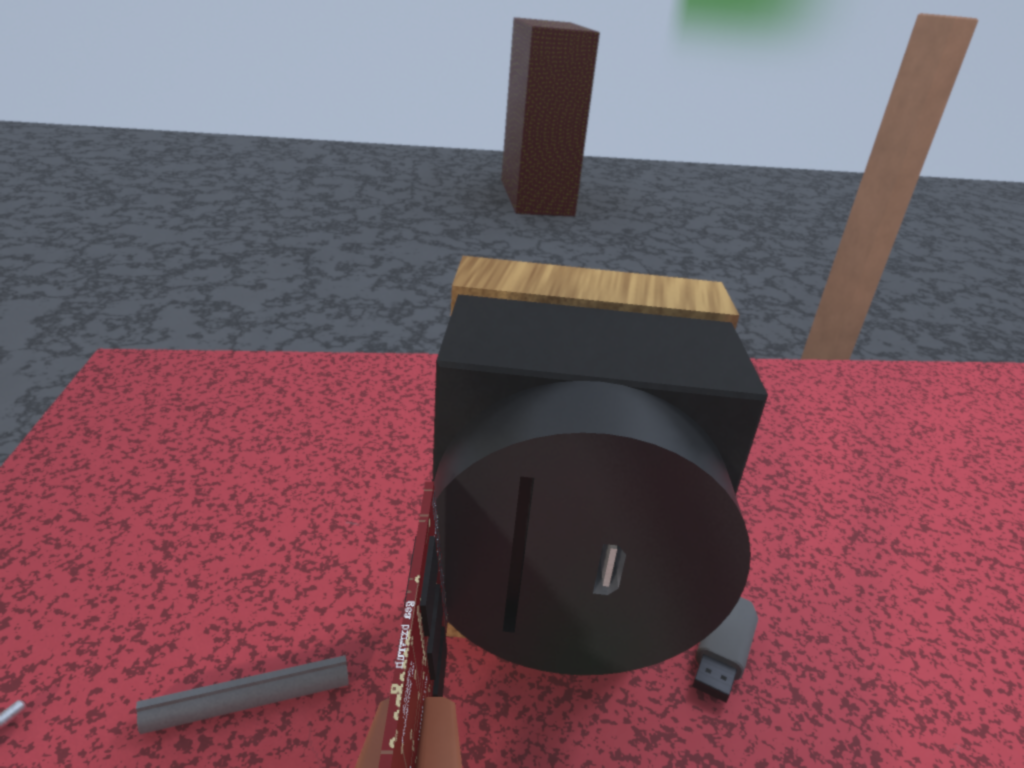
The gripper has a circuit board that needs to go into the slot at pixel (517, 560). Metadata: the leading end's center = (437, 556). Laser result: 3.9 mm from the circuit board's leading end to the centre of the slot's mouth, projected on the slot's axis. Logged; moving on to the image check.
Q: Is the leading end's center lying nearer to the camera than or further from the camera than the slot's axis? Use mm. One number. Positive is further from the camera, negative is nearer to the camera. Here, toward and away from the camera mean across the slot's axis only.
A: -2

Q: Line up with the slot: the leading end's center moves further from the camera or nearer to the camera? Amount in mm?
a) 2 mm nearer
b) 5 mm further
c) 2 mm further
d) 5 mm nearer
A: c

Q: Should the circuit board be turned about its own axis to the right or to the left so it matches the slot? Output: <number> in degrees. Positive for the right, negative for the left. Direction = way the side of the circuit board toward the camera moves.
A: 5

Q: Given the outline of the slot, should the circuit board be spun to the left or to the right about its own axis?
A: right

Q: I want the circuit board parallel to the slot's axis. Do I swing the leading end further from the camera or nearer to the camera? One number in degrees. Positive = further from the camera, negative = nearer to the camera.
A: 7

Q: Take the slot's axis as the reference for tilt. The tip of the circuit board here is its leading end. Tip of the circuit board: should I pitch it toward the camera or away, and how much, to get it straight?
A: Away, 7°

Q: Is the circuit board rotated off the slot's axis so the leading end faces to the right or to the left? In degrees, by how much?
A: 3° left

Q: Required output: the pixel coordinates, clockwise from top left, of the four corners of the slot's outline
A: (520, 476), (534, 477), (514, 632), (502, 631)

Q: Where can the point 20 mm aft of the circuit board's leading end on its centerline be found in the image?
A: (426, 643)

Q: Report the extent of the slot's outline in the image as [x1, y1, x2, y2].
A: [502, 476, 534, 632]

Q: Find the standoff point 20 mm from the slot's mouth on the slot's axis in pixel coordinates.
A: (511, 636)

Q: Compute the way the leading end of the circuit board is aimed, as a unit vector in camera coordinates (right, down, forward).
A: [0.02, -0.60, 0.80]

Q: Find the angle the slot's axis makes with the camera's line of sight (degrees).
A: 45

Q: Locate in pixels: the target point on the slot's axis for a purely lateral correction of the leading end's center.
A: (516, 574)

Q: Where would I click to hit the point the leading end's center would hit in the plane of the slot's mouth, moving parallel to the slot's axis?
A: (440, 543)
